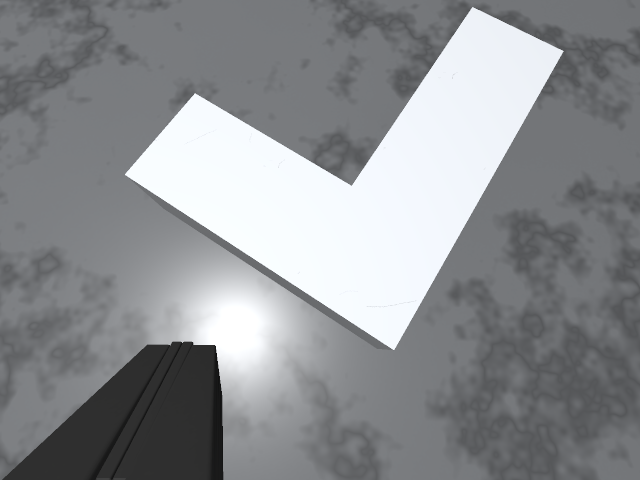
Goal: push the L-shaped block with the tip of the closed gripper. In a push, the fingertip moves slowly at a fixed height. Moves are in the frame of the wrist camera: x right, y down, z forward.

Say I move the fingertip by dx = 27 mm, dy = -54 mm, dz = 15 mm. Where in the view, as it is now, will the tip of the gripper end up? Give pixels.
(300, 159)

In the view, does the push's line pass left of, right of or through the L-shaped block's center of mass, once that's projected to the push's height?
Left of it

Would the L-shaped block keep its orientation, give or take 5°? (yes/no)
no

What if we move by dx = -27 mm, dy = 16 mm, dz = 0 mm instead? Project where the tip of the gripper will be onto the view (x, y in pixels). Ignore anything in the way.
(79, 433)
